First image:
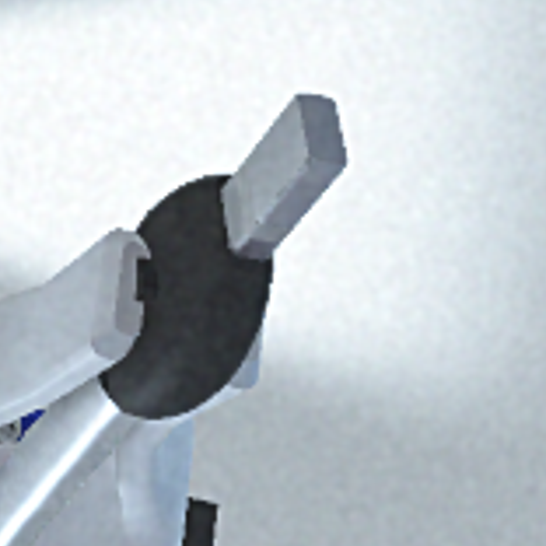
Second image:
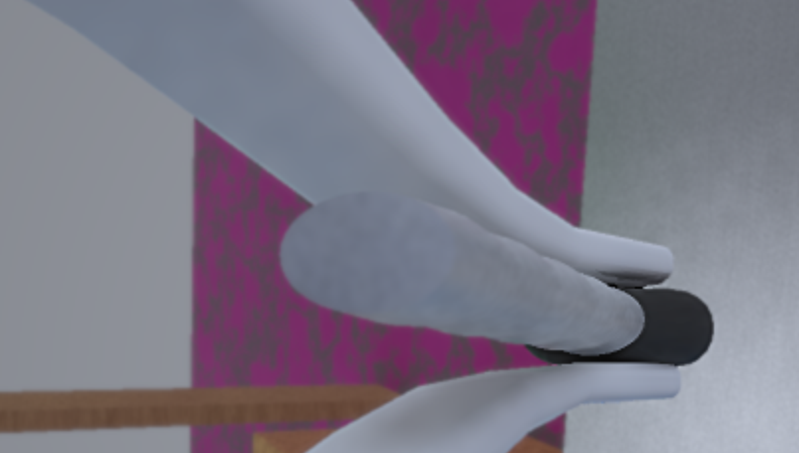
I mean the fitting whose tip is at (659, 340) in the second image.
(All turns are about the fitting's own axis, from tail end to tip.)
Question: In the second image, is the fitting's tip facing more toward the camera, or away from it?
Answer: away
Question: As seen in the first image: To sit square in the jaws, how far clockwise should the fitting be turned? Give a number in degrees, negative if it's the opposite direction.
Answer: 4.7
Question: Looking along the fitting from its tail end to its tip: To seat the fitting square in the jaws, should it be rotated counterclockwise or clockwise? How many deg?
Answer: counterclockwise, 4.7°
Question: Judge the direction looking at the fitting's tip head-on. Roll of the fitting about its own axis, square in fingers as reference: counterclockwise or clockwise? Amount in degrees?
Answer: counterclockwise, 4.7°
